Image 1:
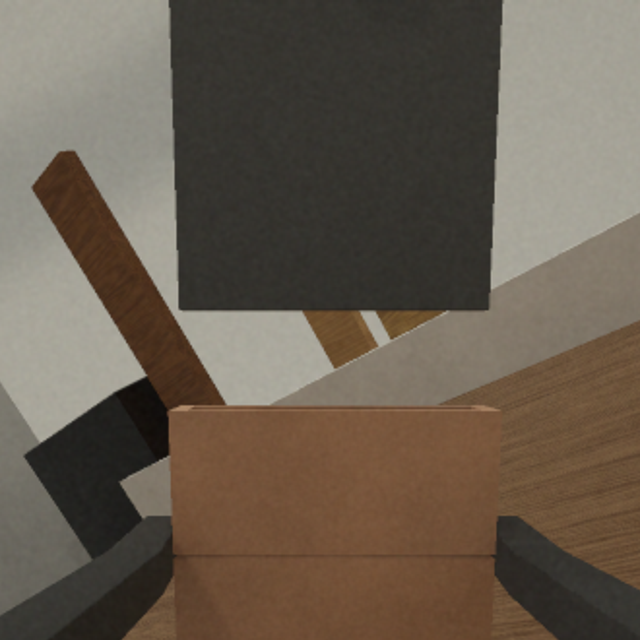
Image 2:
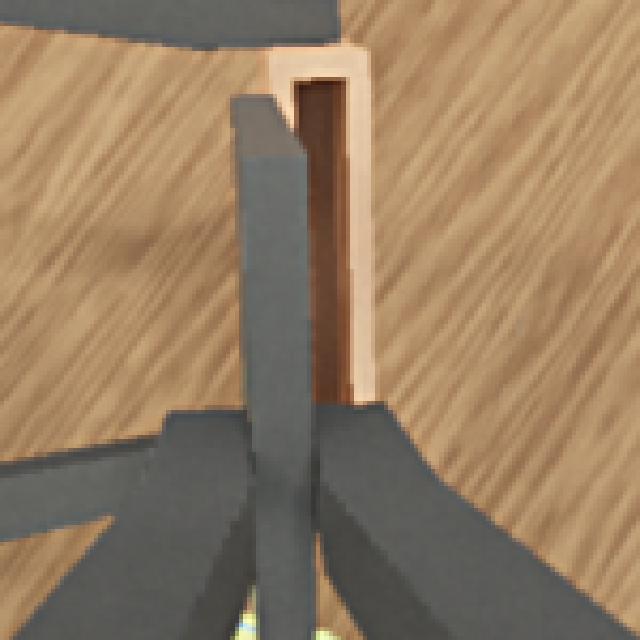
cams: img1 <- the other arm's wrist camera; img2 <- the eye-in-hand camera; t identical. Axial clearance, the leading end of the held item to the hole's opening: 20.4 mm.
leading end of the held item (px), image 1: (333, 310)
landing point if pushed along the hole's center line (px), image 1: (333, 412)
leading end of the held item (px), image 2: (258, 300)
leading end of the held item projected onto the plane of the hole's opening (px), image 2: (254, 273)
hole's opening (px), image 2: (324, 274)
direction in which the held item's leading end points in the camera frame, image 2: [0.00, -0.24, 0.97]
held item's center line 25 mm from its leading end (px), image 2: (264, 340)
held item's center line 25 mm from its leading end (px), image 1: (334, 178)

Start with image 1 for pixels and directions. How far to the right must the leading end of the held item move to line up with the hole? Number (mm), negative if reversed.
0
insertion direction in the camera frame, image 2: [0.00, -0.24, 0.97]
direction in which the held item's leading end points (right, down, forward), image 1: [0.00, 0.99, 0.17]
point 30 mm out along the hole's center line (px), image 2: (340, 315)

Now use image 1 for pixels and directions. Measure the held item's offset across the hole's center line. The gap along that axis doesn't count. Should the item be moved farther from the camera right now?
Yes

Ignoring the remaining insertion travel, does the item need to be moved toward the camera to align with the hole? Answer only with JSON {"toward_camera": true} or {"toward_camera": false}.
{"toward_camera": false}
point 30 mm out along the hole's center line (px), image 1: (334, 267)
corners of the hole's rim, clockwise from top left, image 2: (292, 78), (347, 76), (354, 458), (303, 460)
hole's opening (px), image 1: (333, 408)

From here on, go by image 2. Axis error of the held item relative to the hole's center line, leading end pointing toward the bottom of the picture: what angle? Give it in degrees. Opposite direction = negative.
0

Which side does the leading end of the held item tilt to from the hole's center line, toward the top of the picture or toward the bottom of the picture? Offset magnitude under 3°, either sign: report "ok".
ok
